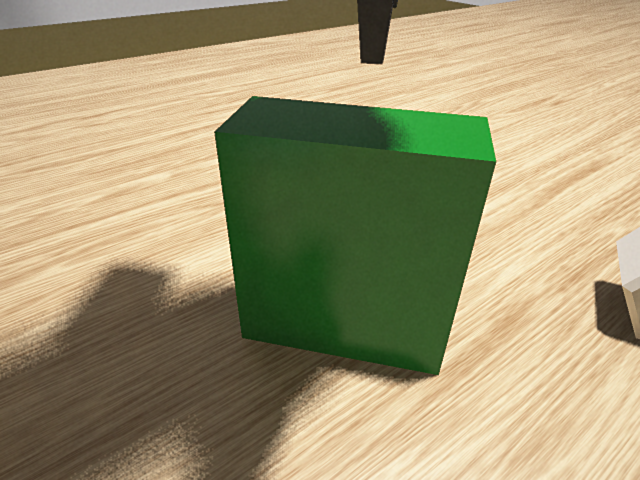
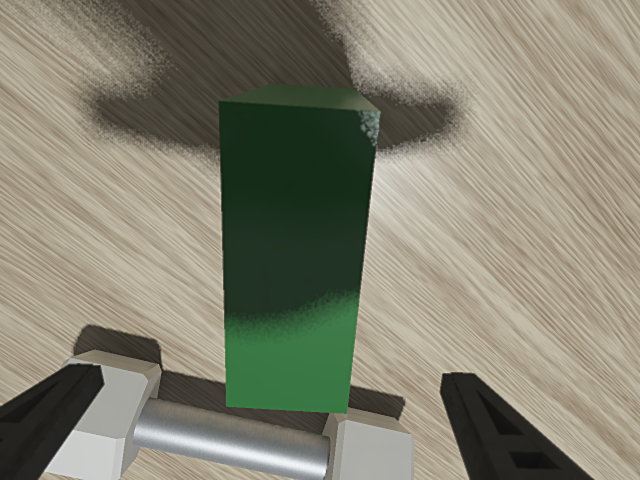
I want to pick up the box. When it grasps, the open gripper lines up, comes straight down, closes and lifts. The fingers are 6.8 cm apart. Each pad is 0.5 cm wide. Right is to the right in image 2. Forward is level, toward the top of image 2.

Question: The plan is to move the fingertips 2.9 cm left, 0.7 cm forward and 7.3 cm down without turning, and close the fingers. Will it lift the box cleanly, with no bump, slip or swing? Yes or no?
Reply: No
